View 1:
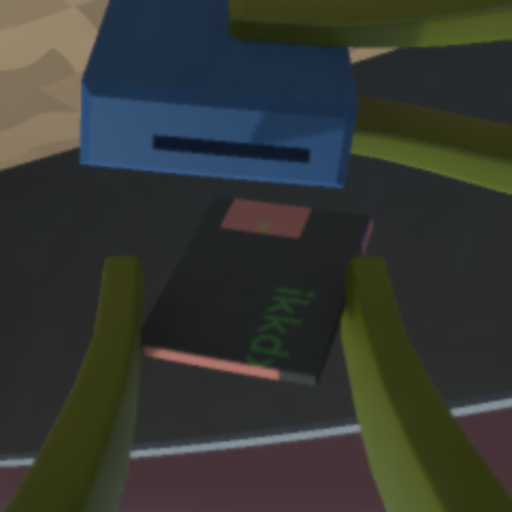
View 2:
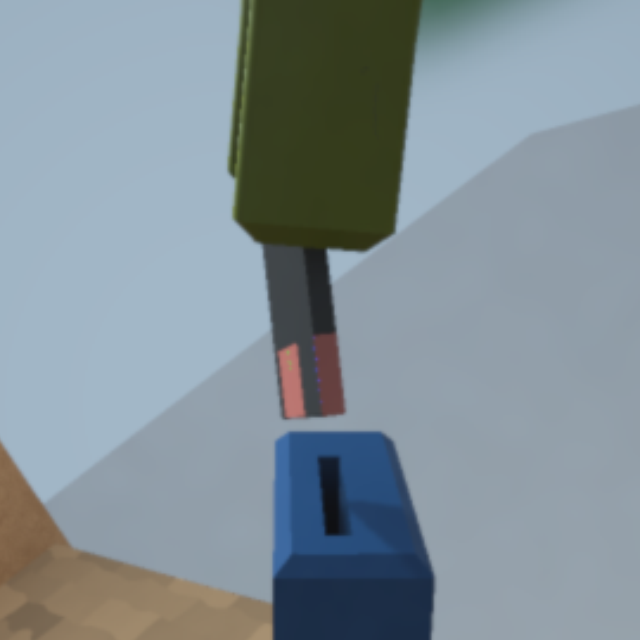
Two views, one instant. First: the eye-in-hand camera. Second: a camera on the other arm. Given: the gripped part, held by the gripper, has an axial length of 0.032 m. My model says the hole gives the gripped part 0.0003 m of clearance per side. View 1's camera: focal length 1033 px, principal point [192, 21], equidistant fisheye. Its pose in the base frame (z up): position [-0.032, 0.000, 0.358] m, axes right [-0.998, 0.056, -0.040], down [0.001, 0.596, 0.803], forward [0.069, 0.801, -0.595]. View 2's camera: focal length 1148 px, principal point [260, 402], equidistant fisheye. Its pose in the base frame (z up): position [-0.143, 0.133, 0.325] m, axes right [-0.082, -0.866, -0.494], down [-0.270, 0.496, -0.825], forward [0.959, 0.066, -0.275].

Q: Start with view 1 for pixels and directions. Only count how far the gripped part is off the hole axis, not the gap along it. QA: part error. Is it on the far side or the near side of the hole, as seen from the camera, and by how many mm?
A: Far side, 4 mm
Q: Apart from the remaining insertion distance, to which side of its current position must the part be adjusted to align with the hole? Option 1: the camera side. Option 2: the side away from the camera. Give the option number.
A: 1
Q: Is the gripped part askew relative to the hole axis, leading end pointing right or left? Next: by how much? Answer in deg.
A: Right, 16.6°
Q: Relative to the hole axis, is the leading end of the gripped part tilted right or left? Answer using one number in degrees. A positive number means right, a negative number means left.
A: 16.6
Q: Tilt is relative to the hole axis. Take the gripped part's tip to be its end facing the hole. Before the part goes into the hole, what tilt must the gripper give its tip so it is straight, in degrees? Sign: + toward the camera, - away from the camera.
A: -5.2°
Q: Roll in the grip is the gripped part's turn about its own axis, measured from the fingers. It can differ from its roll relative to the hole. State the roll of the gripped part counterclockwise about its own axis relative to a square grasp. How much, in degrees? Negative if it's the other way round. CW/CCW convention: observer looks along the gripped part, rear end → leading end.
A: 7.1
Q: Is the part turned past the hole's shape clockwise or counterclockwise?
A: counterclockwise
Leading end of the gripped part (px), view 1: [293, 210]
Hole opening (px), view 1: [231, 149]
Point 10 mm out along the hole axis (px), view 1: [229, 184]
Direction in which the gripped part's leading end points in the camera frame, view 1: [0.34, -0.46, 0.82]
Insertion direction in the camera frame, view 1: [0.06, -0.40, 0.91]
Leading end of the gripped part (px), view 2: [310, 417]
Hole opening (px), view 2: [333, 492]
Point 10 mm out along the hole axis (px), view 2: [334, 403]
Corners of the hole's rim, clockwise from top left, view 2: [317, 456], [340, 456], [352, 535], [325, 535]
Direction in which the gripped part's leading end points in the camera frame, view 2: [0.11, 0.99, -0.01]
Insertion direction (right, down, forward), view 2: [0.00, 0.96, 0.27]
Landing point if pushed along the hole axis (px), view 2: [309, 525]
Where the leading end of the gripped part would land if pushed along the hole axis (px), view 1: [291, 170]
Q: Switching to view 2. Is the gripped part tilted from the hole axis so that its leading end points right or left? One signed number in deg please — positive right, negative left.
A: 7.2
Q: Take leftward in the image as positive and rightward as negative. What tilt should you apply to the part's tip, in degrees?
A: 7.2°
